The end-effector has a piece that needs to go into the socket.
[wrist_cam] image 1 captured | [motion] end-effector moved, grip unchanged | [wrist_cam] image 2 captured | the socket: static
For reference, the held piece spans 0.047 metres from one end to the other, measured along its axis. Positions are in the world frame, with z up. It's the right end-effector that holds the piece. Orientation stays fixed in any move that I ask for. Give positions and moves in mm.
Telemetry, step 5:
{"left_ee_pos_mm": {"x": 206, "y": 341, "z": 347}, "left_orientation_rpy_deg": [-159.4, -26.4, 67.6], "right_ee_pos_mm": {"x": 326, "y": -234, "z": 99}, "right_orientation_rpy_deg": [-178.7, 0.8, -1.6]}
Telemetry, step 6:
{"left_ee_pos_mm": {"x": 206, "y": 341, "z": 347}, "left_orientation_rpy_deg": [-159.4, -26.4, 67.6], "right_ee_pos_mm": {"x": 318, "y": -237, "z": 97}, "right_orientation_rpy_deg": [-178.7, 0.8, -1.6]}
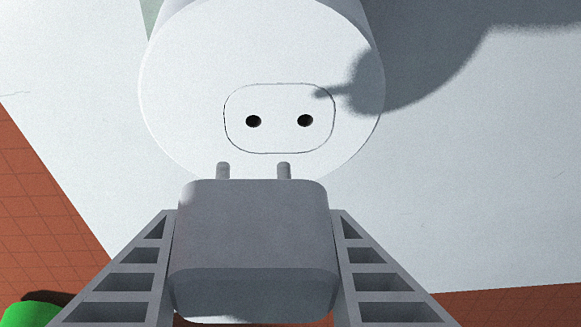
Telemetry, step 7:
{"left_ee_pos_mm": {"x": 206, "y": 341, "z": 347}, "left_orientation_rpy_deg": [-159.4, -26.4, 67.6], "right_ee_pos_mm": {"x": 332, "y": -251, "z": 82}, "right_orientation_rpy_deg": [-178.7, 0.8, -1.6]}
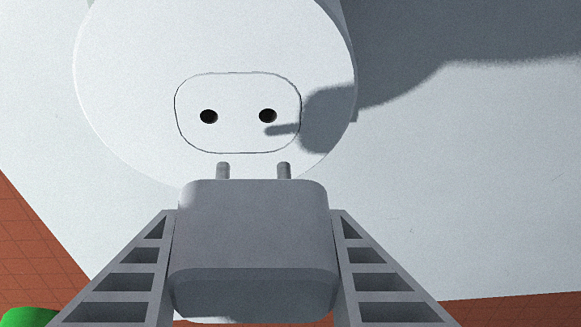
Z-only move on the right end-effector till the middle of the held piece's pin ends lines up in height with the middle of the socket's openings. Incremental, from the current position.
{"x": 0, "y": 0, "z": -13}
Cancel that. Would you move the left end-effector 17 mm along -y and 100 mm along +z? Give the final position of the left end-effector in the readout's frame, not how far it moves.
{"x": 206, "y": 324, "z": 447}
